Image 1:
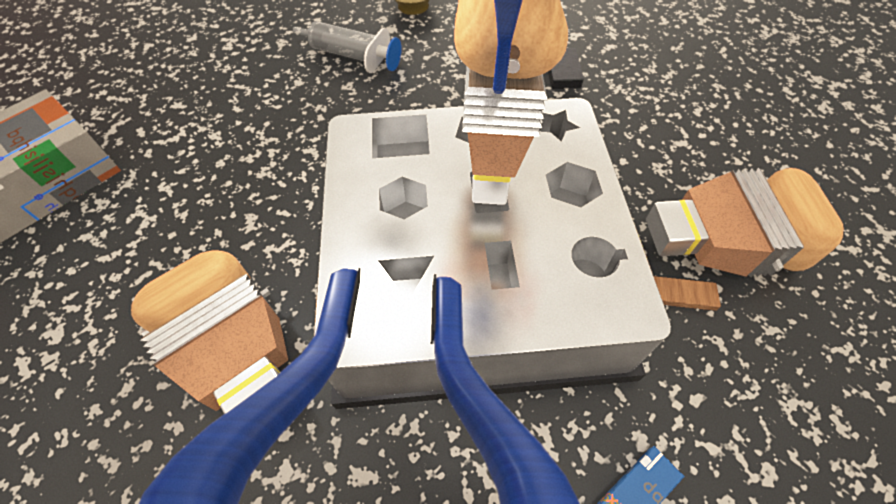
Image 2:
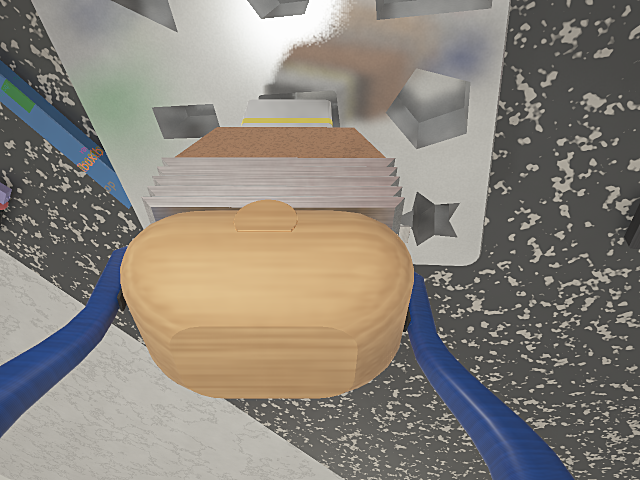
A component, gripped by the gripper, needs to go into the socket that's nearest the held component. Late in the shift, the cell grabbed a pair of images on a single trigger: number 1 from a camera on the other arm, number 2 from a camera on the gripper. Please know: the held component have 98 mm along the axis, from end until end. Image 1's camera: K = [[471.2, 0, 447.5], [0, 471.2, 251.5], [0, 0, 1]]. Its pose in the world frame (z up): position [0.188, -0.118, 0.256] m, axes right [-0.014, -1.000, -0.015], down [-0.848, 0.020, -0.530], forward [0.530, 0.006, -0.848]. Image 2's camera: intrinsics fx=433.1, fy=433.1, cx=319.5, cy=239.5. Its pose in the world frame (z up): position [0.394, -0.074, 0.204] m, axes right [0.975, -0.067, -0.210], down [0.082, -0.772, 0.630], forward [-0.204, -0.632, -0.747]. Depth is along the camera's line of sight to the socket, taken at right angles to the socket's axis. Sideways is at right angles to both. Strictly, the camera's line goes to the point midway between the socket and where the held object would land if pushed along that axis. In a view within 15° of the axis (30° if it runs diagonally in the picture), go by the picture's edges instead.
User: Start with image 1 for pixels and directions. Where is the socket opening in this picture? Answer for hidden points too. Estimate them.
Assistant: (489, 190)
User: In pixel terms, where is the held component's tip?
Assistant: (489, 187)
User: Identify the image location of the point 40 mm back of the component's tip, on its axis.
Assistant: (497, 118)
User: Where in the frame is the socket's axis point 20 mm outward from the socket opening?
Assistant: (491, 165)
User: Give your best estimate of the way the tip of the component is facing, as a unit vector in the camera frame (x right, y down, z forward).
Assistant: [-0.04, 0.70, 0.72]
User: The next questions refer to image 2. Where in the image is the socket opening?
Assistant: (300, 116)
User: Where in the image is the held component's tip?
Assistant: (290, 121)
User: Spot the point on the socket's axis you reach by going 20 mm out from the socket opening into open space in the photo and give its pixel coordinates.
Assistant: (285, 142)
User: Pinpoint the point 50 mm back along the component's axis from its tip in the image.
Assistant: (281, 208)
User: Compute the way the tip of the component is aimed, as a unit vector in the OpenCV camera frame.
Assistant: [0.00, -0.67, 0.74]
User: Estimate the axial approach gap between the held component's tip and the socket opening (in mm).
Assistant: 5.6 mm
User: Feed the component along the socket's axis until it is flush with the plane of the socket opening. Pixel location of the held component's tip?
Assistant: (294, 115)
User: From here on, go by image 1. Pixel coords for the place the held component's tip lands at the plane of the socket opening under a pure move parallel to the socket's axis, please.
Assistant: (488, 193)
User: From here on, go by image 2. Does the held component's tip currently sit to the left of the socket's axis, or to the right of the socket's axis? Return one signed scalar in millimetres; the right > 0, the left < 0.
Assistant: -2.0
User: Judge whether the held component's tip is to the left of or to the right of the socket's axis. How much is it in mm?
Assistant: left, 2.0 mm
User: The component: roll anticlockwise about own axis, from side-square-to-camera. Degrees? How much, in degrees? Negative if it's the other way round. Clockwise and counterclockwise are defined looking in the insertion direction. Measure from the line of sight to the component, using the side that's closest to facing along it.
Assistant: 8
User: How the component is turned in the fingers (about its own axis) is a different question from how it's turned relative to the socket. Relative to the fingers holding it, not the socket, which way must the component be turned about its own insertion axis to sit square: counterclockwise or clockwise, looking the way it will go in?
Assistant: Clockwise
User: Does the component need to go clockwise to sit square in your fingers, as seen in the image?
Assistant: Yes
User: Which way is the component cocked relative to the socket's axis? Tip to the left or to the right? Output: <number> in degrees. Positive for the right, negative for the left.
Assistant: -12
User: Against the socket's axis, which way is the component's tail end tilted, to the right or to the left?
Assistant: right
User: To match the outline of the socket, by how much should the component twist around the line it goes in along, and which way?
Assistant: Anticlockwise, 9°.
